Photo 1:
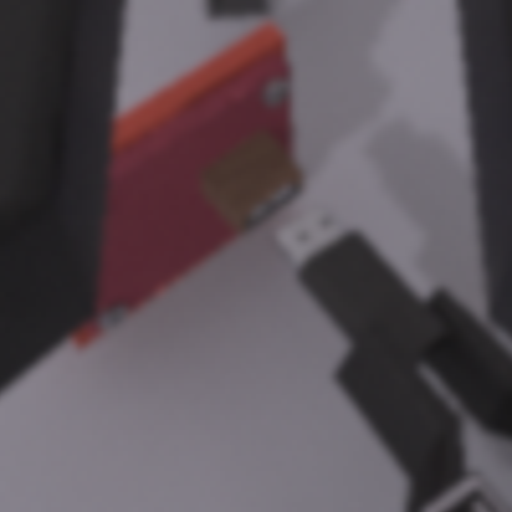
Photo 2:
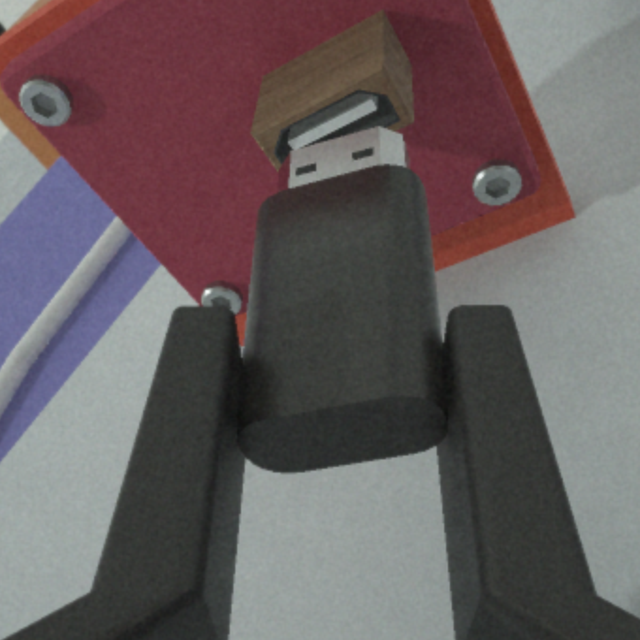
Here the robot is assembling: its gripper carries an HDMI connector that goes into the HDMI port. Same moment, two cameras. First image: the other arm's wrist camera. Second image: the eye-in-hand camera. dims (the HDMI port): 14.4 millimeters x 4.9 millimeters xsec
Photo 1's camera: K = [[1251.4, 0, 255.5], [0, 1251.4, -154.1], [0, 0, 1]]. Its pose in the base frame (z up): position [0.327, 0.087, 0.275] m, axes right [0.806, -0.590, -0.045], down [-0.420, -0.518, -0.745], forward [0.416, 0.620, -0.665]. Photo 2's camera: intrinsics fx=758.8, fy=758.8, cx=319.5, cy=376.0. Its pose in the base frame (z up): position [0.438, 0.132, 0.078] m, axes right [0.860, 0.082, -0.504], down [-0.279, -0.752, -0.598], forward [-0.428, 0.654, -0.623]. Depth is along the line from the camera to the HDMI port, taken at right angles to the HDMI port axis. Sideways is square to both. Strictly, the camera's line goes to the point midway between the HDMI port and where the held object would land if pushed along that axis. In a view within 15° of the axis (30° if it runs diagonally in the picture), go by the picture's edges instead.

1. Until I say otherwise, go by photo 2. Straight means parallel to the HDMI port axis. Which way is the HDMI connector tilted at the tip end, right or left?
Left
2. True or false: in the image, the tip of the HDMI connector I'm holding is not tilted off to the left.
False
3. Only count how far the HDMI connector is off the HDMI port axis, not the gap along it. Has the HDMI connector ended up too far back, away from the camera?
No
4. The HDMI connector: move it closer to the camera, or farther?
Farther
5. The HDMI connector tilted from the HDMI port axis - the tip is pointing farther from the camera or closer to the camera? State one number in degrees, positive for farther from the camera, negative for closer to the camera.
-4
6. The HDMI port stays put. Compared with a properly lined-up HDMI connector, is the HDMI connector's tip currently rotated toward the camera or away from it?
The tip is rotated 4° toward the camera.
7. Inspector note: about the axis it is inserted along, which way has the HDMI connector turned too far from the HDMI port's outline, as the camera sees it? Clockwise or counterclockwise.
clockwise
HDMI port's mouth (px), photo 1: (273, 204)
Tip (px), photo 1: (299, 221)
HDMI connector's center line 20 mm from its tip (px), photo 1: (362, 293)
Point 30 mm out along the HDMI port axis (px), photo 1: (367, 307)
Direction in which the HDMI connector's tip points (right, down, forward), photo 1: [-0.62, -0.56, 0.55]
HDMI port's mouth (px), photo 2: (331, 129)
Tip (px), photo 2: (340, 154)
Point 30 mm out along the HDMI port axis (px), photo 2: (315, 306)
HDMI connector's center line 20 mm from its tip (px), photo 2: (340, 285)
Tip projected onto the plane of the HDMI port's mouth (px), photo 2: (342, 122)
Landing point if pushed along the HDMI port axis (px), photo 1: (279, 200)
